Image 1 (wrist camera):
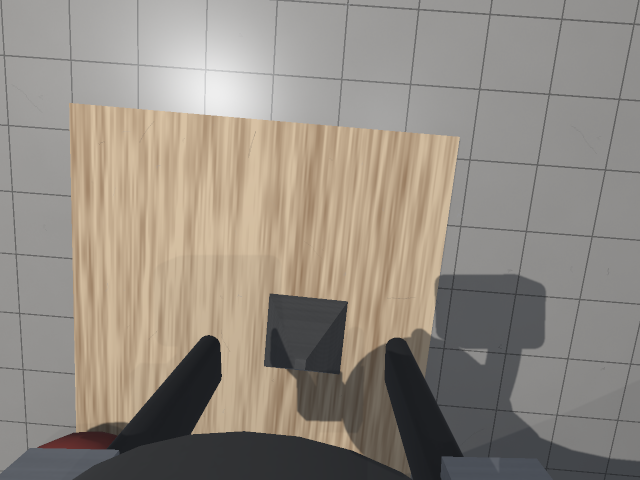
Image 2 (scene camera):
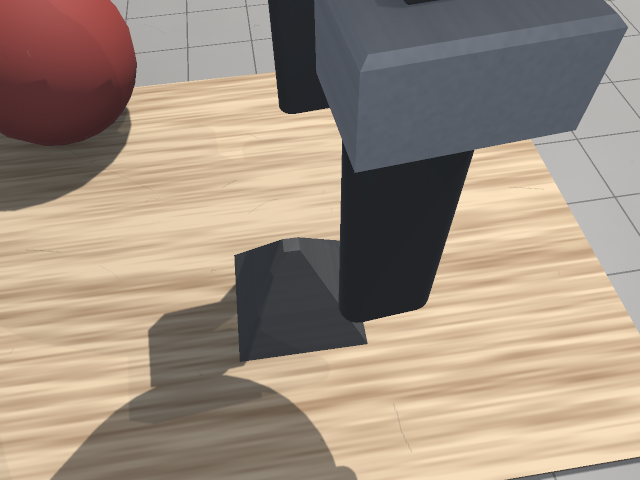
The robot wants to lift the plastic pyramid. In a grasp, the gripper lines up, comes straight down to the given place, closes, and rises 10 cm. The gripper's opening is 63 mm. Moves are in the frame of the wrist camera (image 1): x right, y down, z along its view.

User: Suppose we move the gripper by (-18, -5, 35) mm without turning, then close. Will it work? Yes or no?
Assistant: No

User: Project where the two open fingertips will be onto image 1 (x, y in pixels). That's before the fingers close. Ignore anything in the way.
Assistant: (204, 325) and (333, 327)

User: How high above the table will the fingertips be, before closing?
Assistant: 24 mm

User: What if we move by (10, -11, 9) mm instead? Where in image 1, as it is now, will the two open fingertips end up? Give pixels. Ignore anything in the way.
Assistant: (252, 325) and (406, 327)

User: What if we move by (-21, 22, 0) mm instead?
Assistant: (168, 418) and (331, 421)
